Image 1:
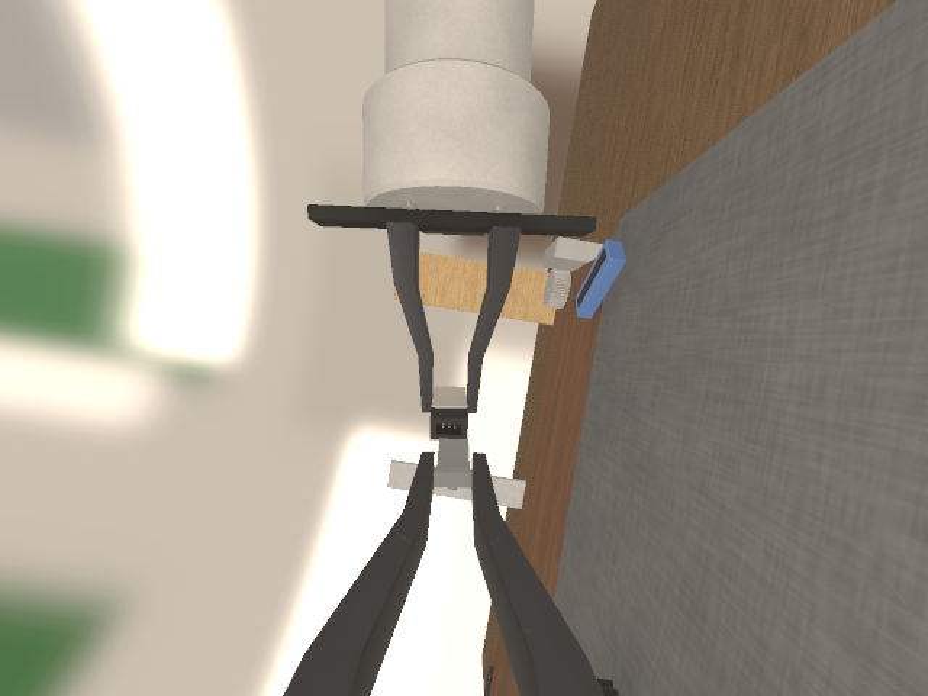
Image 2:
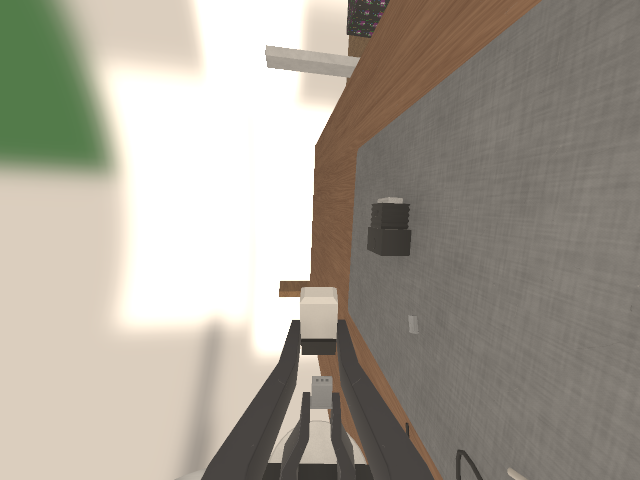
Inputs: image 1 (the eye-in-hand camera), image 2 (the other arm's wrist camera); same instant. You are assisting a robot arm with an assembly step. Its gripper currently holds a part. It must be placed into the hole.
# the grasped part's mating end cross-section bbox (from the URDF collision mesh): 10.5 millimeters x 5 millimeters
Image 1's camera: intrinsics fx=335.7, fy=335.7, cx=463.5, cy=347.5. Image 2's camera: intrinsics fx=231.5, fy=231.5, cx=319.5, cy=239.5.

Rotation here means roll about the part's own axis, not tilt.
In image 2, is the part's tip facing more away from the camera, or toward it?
toward
